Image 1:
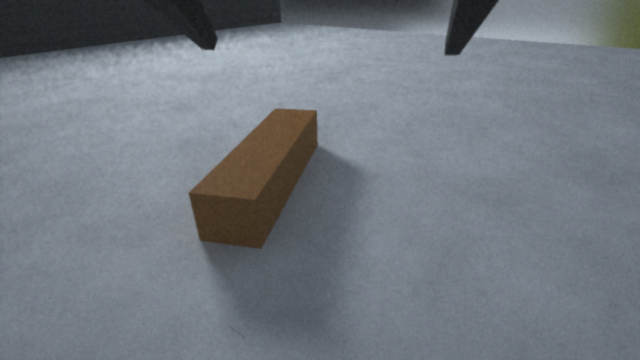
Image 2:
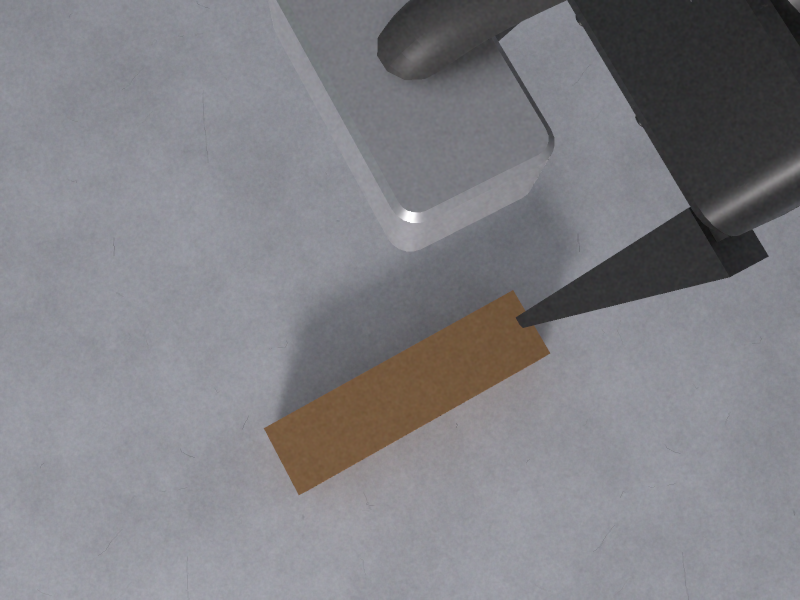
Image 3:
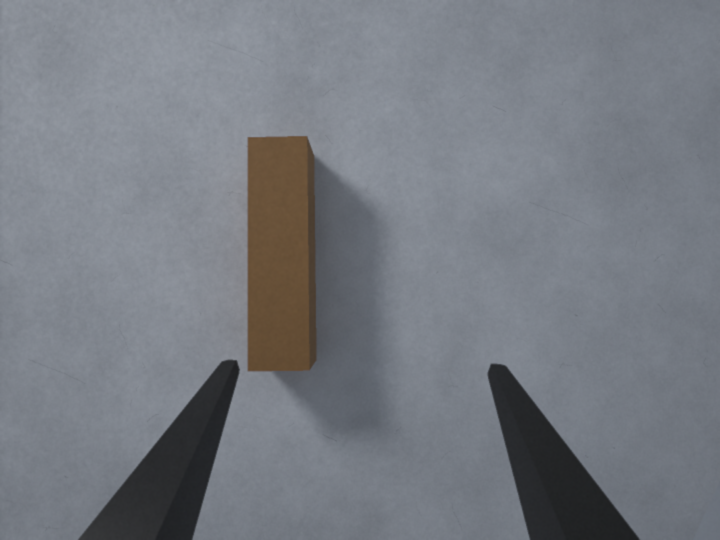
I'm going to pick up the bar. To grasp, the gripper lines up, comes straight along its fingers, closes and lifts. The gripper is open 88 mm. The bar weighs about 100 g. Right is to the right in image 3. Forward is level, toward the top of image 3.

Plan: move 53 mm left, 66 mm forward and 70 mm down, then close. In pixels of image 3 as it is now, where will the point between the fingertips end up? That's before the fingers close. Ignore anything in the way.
(267, 219)

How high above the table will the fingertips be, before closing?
20 mm

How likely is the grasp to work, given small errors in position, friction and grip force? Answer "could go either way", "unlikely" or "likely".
likely

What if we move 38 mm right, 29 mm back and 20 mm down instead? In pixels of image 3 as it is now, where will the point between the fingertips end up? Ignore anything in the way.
(458, 430)

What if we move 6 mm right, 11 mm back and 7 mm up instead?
(380, 405)
